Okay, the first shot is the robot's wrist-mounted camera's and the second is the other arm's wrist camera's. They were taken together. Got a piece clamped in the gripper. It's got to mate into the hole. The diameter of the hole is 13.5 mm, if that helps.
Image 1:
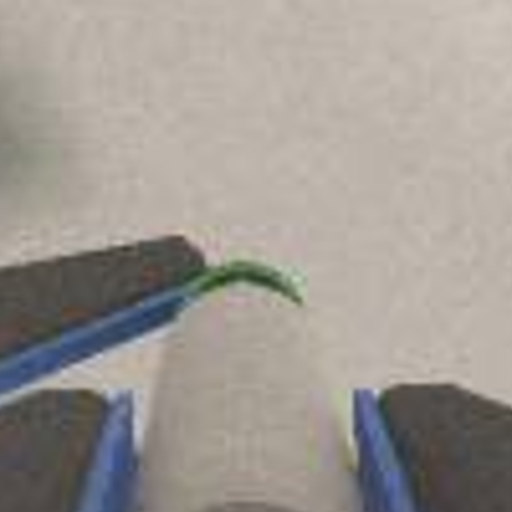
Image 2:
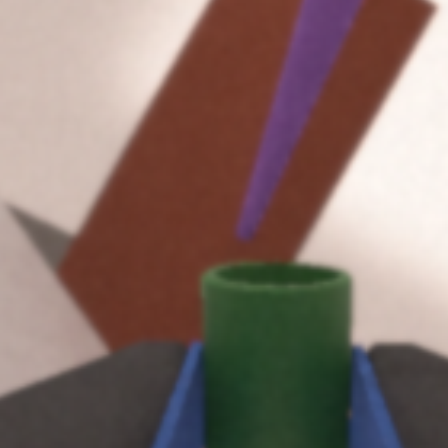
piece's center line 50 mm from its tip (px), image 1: x=243, y=366

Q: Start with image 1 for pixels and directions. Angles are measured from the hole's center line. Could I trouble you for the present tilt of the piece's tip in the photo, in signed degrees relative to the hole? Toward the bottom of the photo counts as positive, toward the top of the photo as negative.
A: -22°

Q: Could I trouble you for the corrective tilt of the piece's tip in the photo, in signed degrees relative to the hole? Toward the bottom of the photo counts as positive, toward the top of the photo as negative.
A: +22°
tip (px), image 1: x=241, y=285

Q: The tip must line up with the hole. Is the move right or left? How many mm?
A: right, 0.1 mm
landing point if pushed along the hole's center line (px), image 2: x=243, y=270
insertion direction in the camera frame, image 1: [-0.05, 0.36, 0.93]
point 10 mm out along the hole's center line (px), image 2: x=278, y=180

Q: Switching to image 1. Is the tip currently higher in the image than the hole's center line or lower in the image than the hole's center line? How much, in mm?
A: higher, 4.0 mm

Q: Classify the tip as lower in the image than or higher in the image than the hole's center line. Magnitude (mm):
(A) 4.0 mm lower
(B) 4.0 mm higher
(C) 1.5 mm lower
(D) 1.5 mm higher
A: B
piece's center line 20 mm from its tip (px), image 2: x=308, y=63
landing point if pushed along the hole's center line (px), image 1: x=241, y=292
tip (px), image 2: x=244, y=236
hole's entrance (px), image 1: x=241, y=324
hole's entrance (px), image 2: x=278, y=273
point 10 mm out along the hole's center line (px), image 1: x=242, y=307
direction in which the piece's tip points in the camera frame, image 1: [-0.04, -0.01, 1.00]
